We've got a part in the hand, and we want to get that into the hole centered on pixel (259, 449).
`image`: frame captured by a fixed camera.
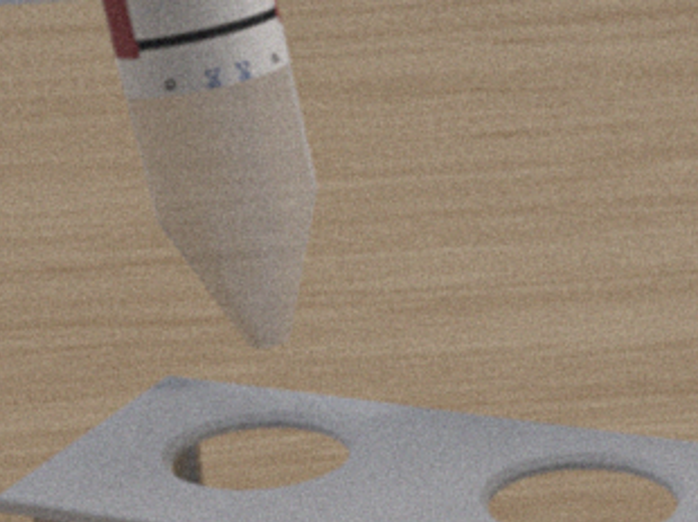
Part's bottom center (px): (269, 342)
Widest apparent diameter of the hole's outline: 180 px
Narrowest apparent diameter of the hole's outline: 71 px
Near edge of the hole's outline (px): (262, 486)
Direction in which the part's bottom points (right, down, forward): [0.19, 0.91, 0.36]
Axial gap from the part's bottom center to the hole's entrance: 2.6 mm
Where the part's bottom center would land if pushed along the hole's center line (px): (270, 356)
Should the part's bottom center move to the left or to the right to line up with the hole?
Left
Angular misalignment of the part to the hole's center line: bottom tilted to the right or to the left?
Right
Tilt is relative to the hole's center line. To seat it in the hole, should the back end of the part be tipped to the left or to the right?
right
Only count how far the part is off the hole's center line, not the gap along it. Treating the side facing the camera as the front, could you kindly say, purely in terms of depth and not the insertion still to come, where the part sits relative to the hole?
Behind it
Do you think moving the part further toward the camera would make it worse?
No
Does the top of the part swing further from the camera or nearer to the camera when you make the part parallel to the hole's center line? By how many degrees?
Nearer, 5.4°
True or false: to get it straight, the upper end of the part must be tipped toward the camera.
True
